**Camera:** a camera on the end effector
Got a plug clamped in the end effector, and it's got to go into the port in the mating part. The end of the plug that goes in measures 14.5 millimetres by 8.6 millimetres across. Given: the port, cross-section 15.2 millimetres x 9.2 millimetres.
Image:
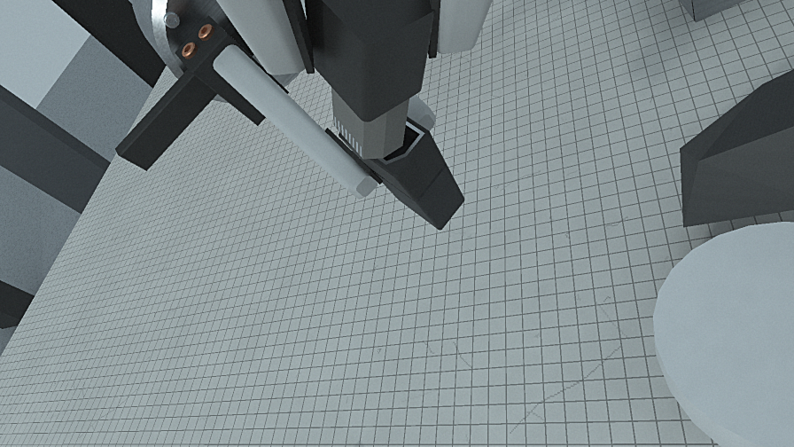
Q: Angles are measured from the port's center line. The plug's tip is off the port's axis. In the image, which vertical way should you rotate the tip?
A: Up
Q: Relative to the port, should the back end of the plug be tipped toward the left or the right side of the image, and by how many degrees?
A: Toward the left side, 20.0 degrees
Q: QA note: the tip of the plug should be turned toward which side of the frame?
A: Right
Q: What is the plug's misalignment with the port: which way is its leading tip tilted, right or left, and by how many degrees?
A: Left, 20.0 degrees
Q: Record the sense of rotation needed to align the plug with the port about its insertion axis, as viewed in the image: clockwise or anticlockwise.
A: anticlockwise
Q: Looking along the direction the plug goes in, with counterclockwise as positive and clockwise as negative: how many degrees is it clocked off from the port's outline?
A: -10.4°
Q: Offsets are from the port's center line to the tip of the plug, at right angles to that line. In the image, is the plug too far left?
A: Yes
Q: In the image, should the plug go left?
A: No
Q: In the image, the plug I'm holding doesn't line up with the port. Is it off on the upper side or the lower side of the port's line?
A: lower
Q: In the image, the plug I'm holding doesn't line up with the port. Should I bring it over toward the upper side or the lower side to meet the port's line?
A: upper
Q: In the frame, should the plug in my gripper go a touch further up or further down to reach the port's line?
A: up
